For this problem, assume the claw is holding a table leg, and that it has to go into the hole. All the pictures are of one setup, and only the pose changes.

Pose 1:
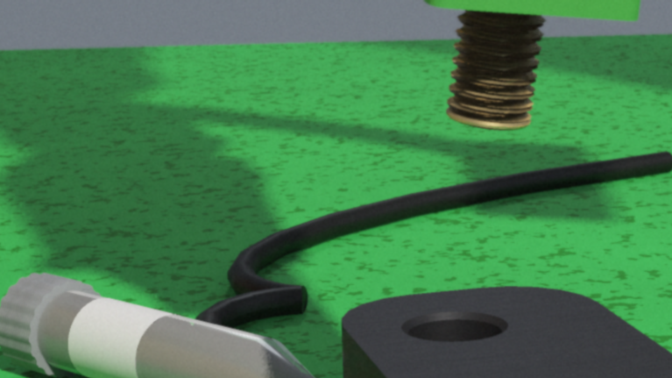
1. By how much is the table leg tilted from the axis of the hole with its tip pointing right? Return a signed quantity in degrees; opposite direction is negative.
-8.5
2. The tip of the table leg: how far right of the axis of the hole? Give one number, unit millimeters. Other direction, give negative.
4.3

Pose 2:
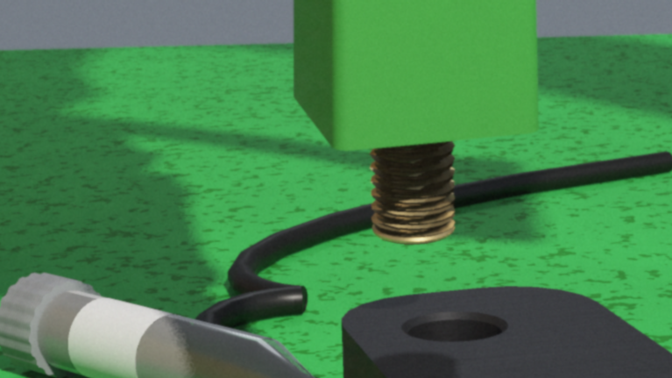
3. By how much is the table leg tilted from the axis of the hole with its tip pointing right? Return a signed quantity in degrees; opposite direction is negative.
-1.0
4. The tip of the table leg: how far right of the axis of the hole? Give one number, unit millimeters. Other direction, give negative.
-4.6

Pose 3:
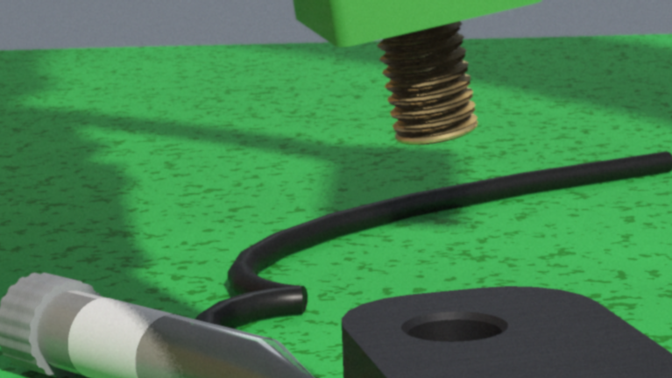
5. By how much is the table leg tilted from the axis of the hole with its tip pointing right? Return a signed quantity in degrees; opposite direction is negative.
8.3
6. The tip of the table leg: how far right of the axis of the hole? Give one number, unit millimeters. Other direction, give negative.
-1.6

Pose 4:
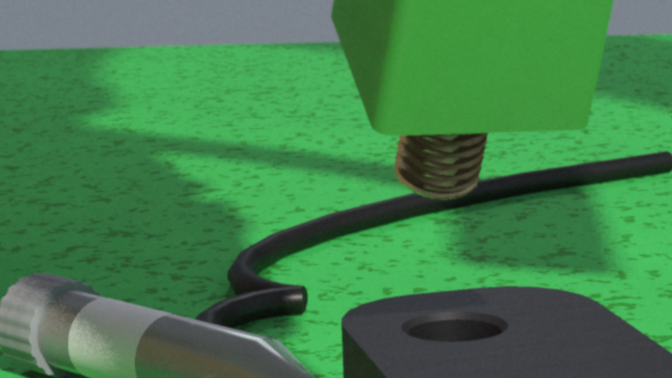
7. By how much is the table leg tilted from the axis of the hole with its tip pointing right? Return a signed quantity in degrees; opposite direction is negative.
-9.9
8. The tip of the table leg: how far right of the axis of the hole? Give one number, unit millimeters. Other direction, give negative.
-1.7

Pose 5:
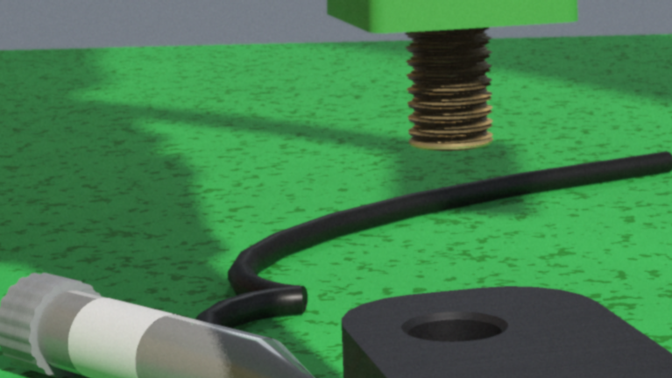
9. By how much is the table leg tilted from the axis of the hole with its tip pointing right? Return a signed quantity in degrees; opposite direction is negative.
0.0
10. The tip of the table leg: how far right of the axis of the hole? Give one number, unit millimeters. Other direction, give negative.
0.0

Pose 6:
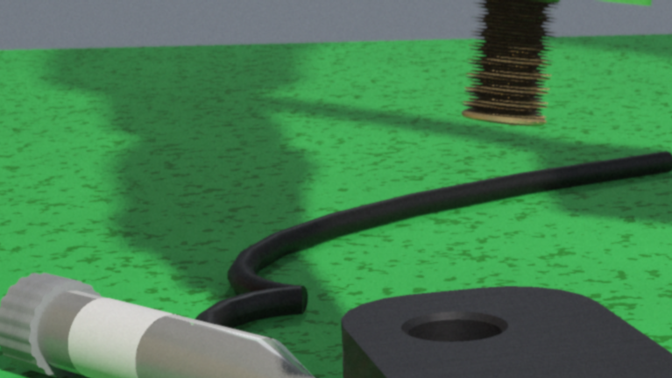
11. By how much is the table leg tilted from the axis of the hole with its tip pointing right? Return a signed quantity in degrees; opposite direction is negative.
-7.3
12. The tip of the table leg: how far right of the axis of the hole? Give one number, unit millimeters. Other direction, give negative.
6.0
